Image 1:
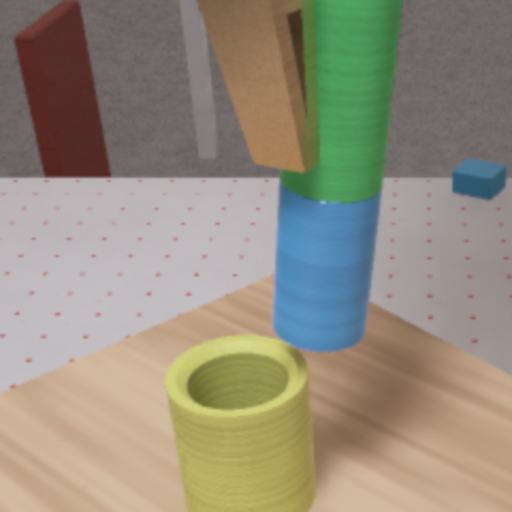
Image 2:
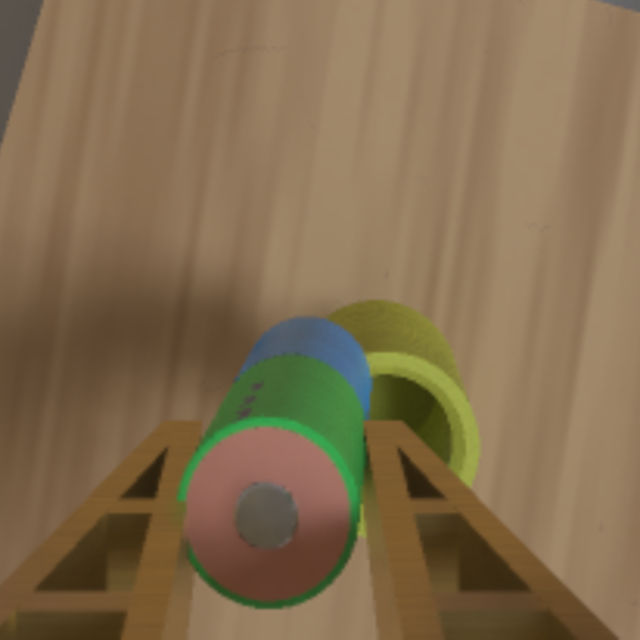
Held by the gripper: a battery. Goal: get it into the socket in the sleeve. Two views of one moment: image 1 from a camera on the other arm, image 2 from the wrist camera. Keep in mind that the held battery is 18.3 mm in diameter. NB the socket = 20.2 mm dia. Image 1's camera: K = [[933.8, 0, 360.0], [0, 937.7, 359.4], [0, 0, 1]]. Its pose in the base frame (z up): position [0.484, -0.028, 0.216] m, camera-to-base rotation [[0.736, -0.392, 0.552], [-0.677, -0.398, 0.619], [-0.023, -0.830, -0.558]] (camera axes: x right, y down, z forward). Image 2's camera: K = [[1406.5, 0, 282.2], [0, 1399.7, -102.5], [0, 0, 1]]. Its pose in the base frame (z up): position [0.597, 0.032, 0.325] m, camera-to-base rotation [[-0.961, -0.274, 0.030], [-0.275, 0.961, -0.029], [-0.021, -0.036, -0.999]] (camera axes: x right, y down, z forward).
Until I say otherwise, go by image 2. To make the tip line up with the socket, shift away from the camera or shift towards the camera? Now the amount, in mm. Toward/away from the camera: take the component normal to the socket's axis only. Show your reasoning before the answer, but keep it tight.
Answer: Image 2: tip at (307, 380), socket at (386, 445)
Image 1: tip at (319, 327), socket at (237, 373)
Let g be the gap along the axis, d the offset away from image 2's camera, and s the offset to the right in image 2
s ≈ -10.8 mm
In image 2 it looks -10.2 mm out along the axis: 0.33 g + 0.94 d + 0.07 s = -10.2
In image 1 it looks 7.0 mm out along the axis: 0.83 g + 0.34 d - 0.45 s = 7.0
Solving: g = 7.8 mm, d = -12.8 mm
Final answer: 12.8 mm away
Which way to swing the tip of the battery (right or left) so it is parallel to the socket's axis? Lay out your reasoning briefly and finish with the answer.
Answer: Tip at (307, 380)
50 mm back along its center line: (279, 472)
If it were straight, that would be at (306, 521)
The difference has a component of 23.2 px left
At about 9.16 px/mm, that's 23.2 / 9.16 = 2.5 mm
Its back end leans asin(2.5 / 50) = 3° that way, so its tip points right
Final answer: left
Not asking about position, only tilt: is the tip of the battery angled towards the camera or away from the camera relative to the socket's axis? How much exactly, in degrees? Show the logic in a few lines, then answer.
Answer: Tip at (307, 380)
50 mm back along its center line: (279, 472)
If it were straight, that would be at (306, 521)
The difference has a component of 49.1 px towards the camera
At about 9.26 px/mm, that's 49.1 / 9.26 = 5.3 mm
Its back end leans asin(5.3 / 50) = 6° that way, so its tip points away from the camera
Final answer: 6 degrees away
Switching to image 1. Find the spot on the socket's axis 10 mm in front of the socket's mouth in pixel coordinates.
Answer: (232, 330)
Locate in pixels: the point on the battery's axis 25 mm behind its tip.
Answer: (328, 209)
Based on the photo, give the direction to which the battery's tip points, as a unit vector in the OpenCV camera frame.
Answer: [-0.09, 0.82, 0.56]
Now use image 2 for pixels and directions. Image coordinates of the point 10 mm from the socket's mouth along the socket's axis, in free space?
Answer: (389, 470)
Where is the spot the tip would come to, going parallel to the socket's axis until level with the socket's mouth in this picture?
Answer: (307, 364)
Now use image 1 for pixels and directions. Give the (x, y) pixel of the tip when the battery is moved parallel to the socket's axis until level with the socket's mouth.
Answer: (320, 361)
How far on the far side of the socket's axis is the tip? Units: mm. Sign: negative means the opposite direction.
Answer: 1.8
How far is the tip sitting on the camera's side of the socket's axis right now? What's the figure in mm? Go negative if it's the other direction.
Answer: -1.8
